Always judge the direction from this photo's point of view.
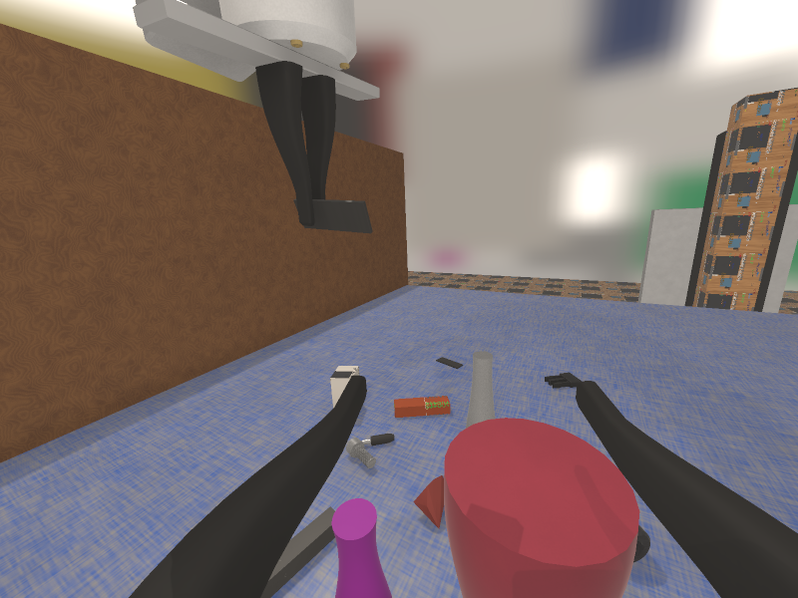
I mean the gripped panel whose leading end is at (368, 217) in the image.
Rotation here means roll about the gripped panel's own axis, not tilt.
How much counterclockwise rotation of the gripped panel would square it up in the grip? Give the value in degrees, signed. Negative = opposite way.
-20
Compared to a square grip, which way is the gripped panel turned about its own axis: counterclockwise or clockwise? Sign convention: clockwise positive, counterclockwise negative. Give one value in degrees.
-20
